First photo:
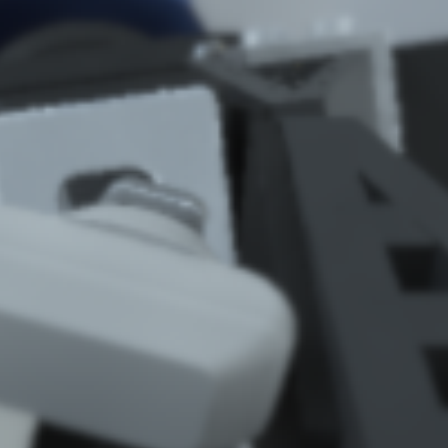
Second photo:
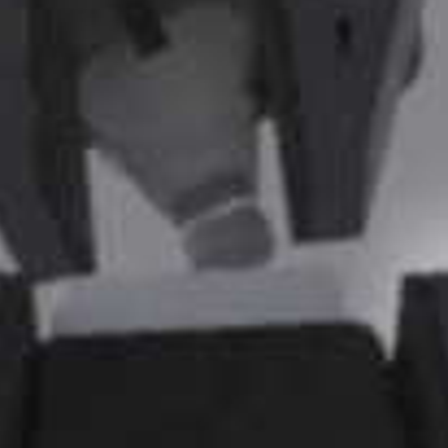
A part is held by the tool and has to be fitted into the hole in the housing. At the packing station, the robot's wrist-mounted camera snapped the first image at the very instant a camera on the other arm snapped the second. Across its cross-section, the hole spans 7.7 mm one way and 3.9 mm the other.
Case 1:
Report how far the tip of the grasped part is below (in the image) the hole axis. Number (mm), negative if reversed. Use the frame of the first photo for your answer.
-0.4
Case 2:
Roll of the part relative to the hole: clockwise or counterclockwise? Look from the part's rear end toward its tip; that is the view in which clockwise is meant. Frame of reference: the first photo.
Clockwise
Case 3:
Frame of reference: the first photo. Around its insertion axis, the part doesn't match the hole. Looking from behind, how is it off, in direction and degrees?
Clockwise by 22.3°
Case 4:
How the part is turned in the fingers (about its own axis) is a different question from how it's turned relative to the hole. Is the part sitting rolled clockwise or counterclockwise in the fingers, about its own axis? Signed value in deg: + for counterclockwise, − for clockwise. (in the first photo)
-13.8
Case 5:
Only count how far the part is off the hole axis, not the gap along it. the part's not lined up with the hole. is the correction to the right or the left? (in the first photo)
to the left
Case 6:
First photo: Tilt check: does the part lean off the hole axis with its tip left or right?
Right
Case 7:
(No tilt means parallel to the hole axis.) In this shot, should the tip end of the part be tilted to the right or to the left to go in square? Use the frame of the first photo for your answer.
It should be tilted to the left.
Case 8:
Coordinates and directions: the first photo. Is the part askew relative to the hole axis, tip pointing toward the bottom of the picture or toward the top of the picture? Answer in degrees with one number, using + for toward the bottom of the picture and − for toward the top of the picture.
-5.4
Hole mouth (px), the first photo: (109, 195)
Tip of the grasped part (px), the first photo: (157, 207)
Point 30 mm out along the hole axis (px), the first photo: (89, 247)
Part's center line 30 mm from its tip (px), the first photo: (89, 337)
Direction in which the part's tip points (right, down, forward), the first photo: [0.13, -0.26, 0.96]
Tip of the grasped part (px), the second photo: (234, 260)
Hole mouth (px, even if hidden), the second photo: (197, 361)
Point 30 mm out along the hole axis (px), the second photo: (171, 157)
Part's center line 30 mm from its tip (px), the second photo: (166, 72)
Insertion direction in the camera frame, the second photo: [0.09, 0.65, -0.75]
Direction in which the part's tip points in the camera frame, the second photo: [0.20, 0.70, -0.69]
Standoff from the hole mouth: 12.4 mm
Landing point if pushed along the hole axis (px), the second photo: (251, 356)
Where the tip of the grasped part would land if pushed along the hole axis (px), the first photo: (157, 191)
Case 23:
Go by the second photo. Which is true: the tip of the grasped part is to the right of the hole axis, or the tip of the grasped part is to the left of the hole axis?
Right
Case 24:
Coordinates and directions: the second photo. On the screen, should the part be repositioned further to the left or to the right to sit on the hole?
It should be repositioned further to the left.
